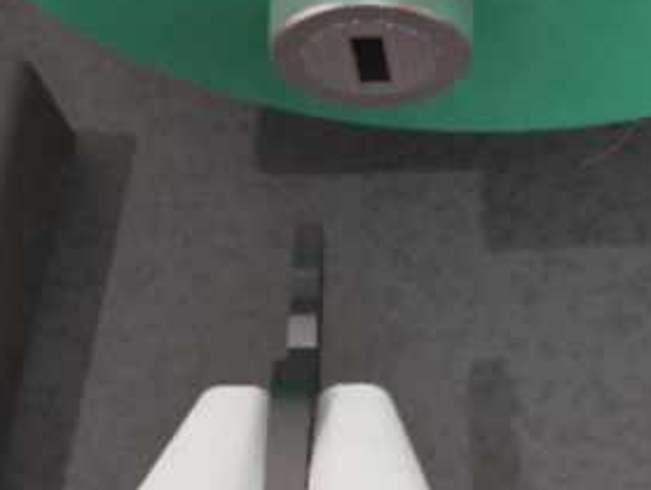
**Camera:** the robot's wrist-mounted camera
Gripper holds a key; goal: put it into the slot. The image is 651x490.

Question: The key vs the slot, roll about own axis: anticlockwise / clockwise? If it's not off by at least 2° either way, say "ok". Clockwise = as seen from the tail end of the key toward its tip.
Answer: clockwise

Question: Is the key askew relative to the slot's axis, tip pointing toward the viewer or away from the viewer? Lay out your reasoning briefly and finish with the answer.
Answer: If it were straight, the key would be seen about 65° from end-on
It's seen about 60° from end-on
Its tail end leans 65 - 60 = 5° toward the viewer, so its tip points away from the viewer
Answer: away

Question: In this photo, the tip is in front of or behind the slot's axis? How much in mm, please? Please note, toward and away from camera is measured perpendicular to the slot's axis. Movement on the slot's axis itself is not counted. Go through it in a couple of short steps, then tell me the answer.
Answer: Tip at (310, 228), slot at (371, 60)
Gap along the axis ≈ 15.3 mm
Pushed straight in, it lands at (313, 103)
Its miss has a component of 45.0 px away from the viewer
Scale that way ≈ 4.75 px/mm
Offset = 45.0 / 4.75 = 9.5 mm
Answer: 9.5 mm behind

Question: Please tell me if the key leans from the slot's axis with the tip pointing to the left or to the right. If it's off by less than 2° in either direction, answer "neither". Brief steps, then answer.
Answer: Tip at (310, 228)
20 mm back along its center line: (302, 398)
If it were straight, that would be at (305, 405)
The difference has a component of 3.5 px to the left
At about 9.85 px/mm, that's 3.5 / 9.85 = 0.4 mm
Its tail end leans asin(0.4 / 20) = 1° that way, so its tip points to the right
Answer: neither
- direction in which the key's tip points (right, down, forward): [-0.01, -0.90, 0.44]
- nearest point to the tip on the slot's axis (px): (369, 190)
